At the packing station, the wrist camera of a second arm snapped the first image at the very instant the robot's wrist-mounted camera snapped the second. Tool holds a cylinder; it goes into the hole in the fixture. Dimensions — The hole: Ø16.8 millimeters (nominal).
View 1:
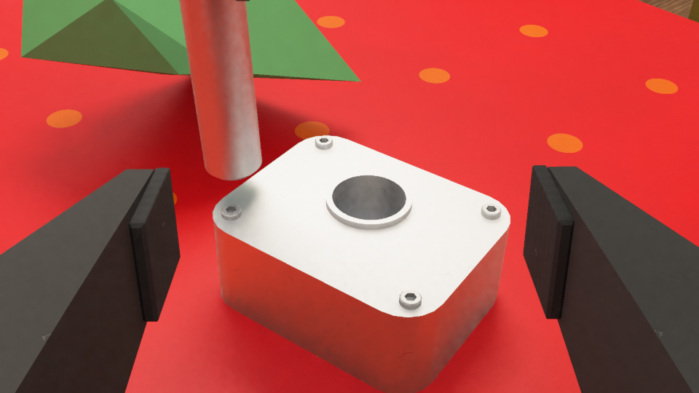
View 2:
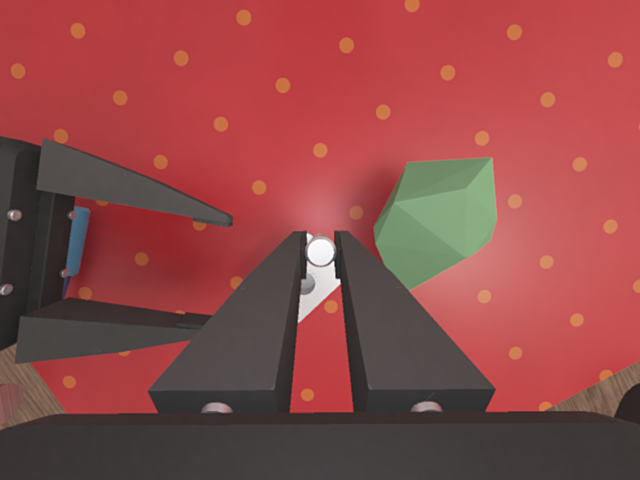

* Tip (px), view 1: (234, 167)
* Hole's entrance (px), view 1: (369, 196)
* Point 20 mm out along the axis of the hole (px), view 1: (372, 121)
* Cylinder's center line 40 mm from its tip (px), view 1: (213, 3)
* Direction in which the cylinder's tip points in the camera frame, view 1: [0.02, 0.79, 0.61]
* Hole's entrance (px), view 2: (303, 283)
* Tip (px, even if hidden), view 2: (320, 242)
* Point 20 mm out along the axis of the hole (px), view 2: (301, 291)
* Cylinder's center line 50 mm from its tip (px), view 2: (320, 248)
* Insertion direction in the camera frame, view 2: [0.01, -0.09, 1.00]
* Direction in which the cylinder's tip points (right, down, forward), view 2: [0.00, -0.05, 1.00]
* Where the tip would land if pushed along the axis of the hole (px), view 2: (320, 241)
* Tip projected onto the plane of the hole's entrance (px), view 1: (234, 178)

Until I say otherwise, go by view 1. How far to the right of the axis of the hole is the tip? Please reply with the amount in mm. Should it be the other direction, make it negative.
-31

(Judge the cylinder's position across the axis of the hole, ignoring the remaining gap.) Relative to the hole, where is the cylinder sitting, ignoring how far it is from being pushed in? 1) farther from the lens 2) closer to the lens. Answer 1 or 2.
1

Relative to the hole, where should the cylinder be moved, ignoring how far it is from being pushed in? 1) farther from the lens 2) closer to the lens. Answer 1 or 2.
2

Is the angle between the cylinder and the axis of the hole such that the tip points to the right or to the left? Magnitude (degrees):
Right, 2.3 deg

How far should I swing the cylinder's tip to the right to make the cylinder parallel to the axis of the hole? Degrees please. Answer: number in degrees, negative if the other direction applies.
-2.3

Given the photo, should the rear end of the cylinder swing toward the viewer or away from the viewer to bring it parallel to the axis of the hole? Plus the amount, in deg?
Away, 0.1 deg

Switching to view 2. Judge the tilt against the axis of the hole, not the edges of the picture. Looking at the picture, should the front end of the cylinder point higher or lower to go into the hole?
higher

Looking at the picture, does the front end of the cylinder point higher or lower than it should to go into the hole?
lower
